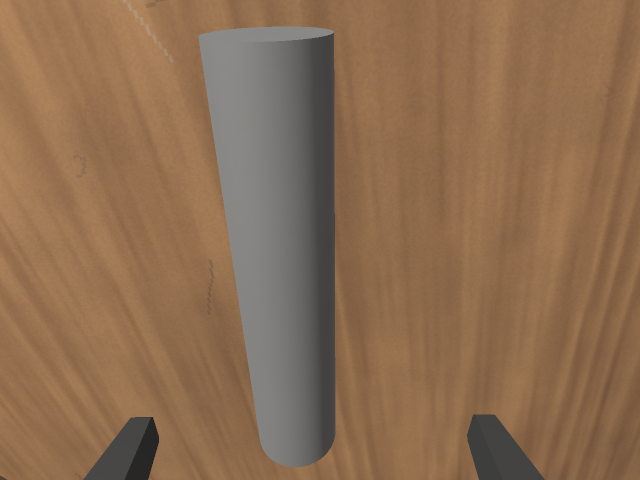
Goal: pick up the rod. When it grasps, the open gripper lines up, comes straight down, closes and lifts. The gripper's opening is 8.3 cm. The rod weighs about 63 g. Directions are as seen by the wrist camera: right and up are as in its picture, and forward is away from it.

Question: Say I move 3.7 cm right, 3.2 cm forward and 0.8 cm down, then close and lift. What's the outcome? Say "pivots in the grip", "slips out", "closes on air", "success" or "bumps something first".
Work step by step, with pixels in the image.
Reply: Open fingertips: (302, 411) and (546, 409)
Their height above the table: 1.4 cm
Way in: a finger hits the rod at (295, 453).
Answer: bumps something first
